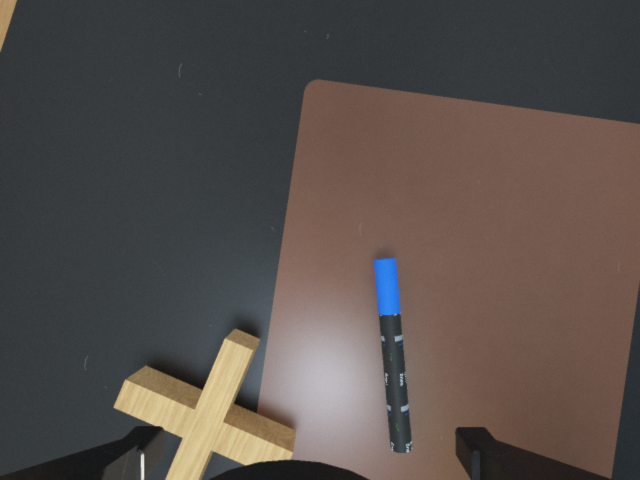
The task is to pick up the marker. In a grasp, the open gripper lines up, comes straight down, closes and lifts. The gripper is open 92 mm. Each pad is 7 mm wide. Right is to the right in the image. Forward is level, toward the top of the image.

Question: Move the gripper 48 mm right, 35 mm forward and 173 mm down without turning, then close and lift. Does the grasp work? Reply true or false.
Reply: true

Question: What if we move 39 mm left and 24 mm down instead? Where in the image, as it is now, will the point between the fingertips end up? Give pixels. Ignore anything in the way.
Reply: [210, 408]

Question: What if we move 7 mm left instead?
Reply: [287, 440]

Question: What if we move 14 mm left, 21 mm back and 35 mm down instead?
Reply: [278, 449]

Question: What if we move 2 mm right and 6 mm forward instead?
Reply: [315, 422]

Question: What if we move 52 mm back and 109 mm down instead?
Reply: [317, 436]

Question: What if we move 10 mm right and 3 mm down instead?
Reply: [340, 437]

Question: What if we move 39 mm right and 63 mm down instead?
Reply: [396, 375]
